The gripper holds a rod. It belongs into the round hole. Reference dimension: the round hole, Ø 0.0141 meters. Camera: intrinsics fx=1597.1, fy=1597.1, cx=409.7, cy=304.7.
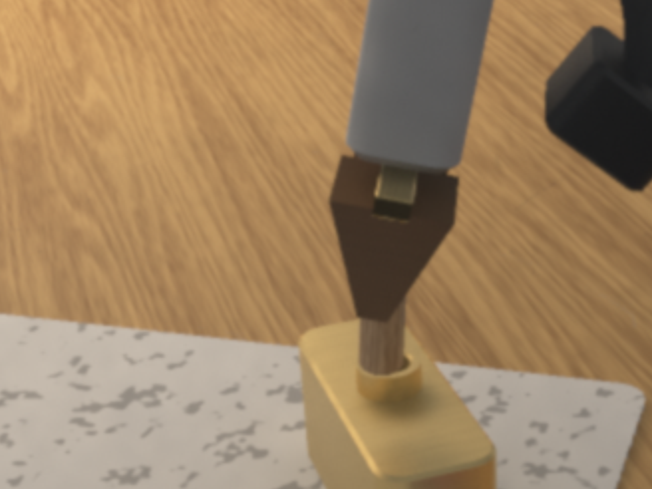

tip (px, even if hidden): (381, 362)

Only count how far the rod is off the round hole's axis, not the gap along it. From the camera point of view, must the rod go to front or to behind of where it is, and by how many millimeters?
To behind, 15.0 mm

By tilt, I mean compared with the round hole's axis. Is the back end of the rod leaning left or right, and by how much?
Right, 4°

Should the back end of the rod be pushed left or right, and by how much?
Left, 4°

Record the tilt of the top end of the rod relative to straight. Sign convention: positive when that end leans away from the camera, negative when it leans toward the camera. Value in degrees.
-16°

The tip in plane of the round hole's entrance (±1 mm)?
no
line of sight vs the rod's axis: 44°
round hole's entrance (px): (388, 361)
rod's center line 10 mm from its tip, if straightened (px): (379, 333)
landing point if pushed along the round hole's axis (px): (382, 385)
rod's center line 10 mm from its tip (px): (381, 339)
